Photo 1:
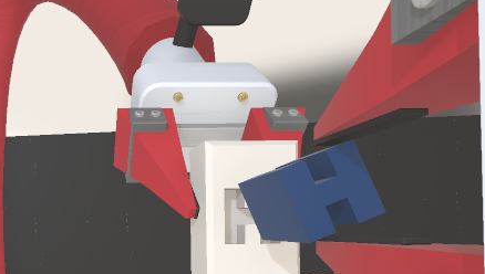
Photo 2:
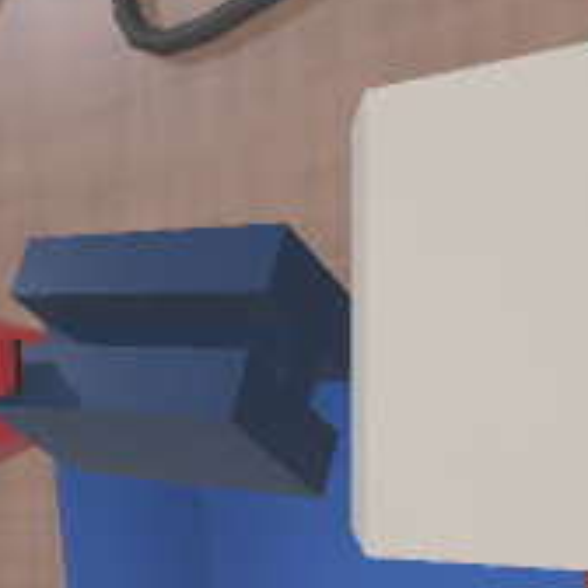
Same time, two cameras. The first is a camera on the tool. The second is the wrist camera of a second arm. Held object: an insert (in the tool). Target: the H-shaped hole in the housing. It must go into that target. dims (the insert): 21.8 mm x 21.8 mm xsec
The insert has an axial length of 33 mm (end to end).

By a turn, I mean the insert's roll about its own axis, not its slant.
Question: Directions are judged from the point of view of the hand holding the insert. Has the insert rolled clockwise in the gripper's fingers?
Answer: no
